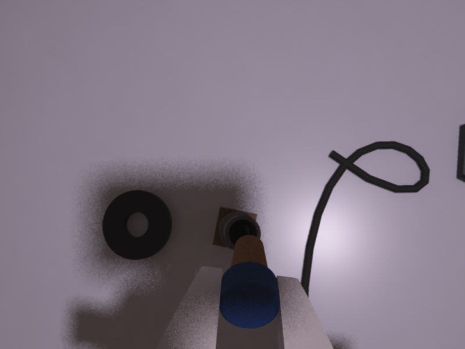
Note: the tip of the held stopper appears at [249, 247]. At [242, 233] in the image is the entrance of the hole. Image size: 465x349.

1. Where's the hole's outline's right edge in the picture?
[257, 233]
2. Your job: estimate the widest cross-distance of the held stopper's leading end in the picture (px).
29 px
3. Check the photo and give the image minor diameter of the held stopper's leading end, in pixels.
24 px
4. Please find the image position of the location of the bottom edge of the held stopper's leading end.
[249, 258]
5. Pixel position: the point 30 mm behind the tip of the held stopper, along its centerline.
[249, 306]
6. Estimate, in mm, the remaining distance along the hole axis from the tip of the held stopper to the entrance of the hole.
Can't tell exactly from nearly end-on: about 30 to 52 mm. A look from the side would help.
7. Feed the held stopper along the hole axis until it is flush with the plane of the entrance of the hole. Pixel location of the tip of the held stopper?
[241, 240]
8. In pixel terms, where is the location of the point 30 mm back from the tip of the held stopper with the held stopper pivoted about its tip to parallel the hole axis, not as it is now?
[257, 253]
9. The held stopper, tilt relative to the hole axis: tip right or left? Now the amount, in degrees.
Right, 4.1°
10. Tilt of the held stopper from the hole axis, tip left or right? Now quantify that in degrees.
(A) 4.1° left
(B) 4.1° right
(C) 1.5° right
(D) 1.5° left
B
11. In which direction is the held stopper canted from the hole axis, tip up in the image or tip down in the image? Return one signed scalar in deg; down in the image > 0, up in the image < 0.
-31.7
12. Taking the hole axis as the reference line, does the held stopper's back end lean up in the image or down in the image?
Down
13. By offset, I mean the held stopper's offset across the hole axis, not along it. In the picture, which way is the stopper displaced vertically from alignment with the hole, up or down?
Down
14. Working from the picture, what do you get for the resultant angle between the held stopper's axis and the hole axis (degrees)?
32.0°
